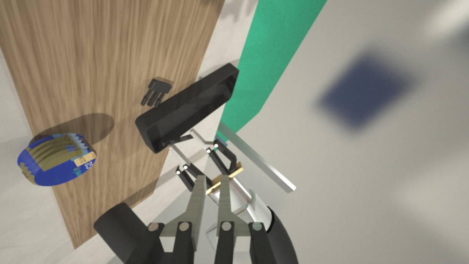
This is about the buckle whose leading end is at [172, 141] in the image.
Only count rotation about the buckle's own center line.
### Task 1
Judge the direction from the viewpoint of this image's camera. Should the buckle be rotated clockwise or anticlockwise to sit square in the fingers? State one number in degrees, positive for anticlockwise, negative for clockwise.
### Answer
19
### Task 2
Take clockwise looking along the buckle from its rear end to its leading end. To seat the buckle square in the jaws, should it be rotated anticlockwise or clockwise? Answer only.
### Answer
clockwise
